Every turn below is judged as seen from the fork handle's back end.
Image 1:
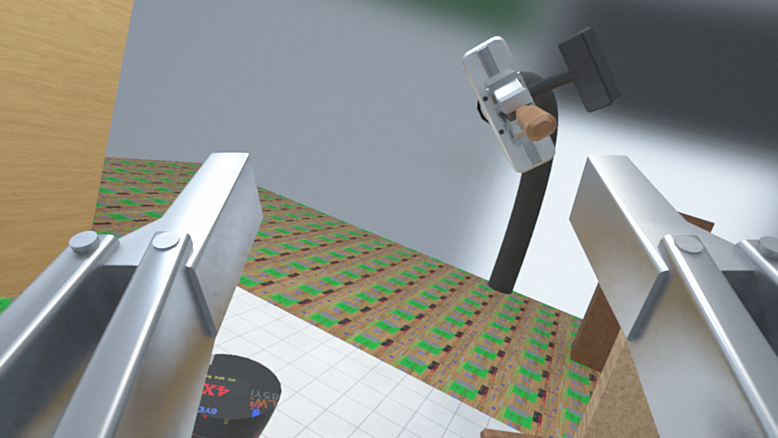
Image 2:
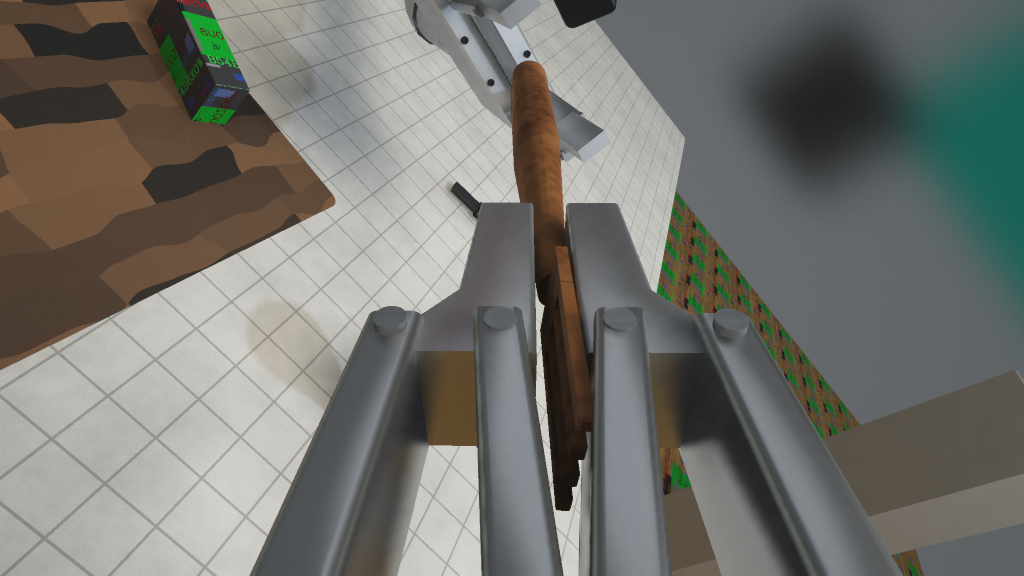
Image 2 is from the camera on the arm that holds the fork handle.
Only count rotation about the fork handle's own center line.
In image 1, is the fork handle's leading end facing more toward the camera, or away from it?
Toward
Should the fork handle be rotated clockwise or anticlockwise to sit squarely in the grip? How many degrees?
Anticlockwise, 6°
